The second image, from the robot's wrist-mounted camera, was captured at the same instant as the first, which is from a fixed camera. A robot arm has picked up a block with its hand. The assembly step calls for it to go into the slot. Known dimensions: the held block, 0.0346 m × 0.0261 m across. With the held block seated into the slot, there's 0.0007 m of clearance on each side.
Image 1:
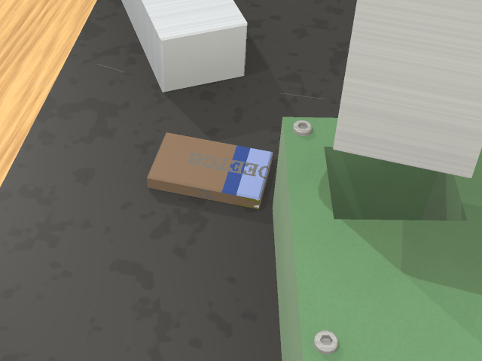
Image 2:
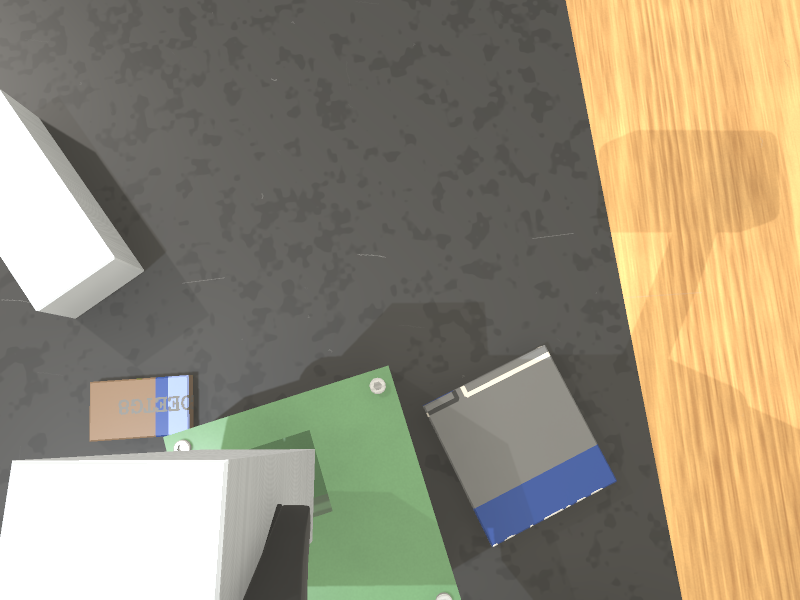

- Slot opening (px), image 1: x=392, y=182
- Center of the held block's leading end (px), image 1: x=406, y=134
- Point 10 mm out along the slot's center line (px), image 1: x=399, y=157
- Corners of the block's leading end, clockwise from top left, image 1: x=351, y=96, x=473, y=120, x=468, y=178, x=335, y=150
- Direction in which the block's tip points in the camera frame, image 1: [-0.04, 0.75, 0.66]
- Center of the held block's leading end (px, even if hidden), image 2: x=256, y=494
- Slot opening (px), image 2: x=268, y=487
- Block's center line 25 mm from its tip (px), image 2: x=231, y=503
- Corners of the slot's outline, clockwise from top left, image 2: x=205, y=463, x=309, y=429, x=332, y=511, x=226, y=546
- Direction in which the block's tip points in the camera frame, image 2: [0.02, 0.24, 0.97]
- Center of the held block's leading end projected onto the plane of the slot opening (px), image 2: x=269, y=483
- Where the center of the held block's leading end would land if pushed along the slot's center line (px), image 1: x=393, y=179

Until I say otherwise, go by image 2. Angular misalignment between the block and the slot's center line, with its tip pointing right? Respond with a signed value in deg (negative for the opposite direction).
1

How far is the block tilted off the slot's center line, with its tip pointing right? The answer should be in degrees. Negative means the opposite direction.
1

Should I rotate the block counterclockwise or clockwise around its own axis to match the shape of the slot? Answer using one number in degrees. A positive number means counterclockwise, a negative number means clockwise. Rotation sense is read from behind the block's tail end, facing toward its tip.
17

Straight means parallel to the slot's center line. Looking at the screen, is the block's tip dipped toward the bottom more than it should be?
Yes

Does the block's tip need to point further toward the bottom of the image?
No

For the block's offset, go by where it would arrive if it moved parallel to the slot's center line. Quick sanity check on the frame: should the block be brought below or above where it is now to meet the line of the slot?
Below

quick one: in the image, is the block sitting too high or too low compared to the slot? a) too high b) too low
a
